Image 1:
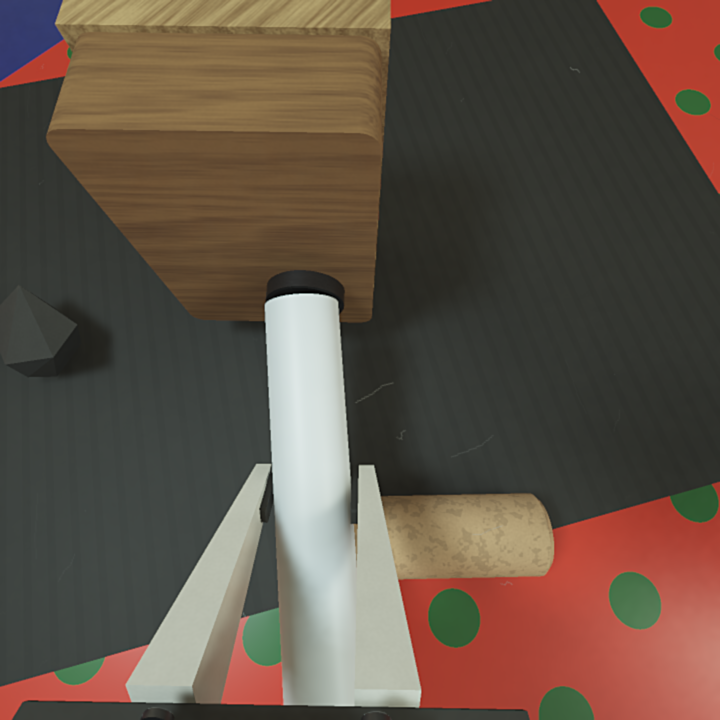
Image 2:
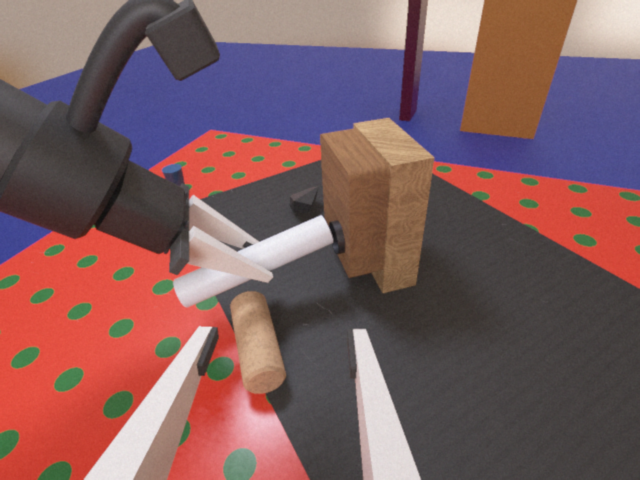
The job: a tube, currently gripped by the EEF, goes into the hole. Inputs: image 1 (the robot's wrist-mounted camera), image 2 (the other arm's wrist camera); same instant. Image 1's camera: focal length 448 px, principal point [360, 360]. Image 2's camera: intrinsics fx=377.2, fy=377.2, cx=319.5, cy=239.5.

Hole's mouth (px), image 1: [305, 304]
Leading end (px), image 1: [301, 304]
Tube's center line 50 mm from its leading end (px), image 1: [311, 467]
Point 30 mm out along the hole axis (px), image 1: [299, 389]
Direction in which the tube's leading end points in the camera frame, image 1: [-0.08, -0.99, 0.15]
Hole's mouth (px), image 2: [333, 238]
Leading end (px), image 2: [326, 229]
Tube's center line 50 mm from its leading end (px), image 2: [266, 255]
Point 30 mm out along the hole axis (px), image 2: [296, 246]
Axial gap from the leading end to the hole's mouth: 5 mm
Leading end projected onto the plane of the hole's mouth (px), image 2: [333, 227]
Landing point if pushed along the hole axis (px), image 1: [302, 290]
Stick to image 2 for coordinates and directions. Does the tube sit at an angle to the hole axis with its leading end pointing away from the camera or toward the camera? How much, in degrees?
Toward, 3 deg
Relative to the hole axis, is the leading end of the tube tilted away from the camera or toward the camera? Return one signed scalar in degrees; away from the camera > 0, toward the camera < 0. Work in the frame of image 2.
-3
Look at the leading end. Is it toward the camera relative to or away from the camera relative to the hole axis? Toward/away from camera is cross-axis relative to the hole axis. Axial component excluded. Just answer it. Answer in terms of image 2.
Toward
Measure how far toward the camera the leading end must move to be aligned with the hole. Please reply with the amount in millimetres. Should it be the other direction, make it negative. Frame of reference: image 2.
-7
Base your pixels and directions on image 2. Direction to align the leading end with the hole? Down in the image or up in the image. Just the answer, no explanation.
Down
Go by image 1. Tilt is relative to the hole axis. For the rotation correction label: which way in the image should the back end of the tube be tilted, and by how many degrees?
Left, 7°
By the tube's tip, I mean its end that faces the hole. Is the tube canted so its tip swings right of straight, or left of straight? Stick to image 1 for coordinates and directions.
Left
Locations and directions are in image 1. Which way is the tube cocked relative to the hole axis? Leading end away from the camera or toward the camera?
Toward
